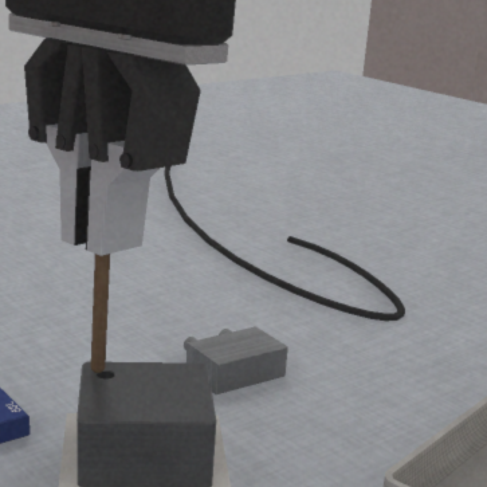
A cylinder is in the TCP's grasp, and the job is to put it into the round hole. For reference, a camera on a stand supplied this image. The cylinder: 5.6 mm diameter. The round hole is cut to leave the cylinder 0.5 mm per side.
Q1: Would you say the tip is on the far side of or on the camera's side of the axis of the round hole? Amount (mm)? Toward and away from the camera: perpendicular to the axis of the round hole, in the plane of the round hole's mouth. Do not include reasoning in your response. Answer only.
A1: Far side, 1.3 mm
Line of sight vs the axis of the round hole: 63°
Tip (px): (97, 372)
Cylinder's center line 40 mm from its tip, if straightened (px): (98, 274)
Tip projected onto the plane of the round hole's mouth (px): (97, 372)

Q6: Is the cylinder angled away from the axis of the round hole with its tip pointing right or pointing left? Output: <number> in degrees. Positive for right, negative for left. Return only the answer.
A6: -2

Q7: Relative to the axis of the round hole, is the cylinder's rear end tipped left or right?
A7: Right
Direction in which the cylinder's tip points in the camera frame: [-0.07, 0.92, 0.39]
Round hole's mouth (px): (106, 374)
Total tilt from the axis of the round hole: 2°
